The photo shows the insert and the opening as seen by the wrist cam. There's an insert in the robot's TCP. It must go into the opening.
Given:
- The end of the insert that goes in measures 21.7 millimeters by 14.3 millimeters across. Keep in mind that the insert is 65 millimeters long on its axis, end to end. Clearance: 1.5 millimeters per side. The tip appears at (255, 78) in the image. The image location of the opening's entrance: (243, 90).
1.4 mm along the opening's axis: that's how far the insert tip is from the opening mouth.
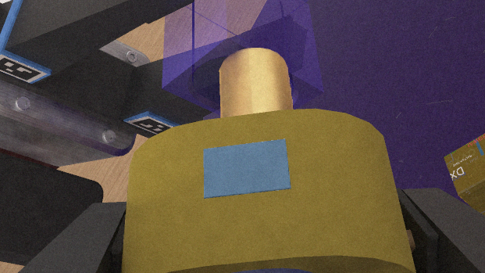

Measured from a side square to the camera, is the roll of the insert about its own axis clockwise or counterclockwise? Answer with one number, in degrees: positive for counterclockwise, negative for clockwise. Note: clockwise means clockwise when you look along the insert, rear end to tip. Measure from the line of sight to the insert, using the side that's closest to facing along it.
5.1

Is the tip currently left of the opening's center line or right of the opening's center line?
right

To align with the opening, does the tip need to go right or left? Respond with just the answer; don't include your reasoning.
left

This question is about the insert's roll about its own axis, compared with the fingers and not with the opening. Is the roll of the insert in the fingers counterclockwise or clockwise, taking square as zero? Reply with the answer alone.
counterclockwise

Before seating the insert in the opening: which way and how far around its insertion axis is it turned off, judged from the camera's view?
clockwise 38.1°

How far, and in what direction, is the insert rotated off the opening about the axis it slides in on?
38.1 degrees clockwise

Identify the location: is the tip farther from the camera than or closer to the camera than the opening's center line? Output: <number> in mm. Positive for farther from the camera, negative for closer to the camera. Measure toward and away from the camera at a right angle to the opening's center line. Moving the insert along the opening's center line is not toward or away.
-5.9

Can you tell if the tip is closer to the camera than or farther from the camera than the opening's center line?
closer

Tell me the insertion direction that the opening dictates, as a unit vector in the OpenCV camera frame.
[-0.04, -0.79, 0.61]

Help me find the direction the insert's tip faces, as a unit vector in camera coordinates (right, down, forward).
[-0.04, -0.79, 0.61]

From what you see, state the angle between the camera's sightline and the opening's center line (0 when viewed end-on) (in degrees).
53.9 deg

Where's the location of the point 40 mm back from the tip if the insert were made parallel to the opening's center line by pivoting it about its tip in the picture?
(271, 265)

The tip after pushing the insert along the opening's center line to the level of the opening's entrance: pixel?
(255, 73)
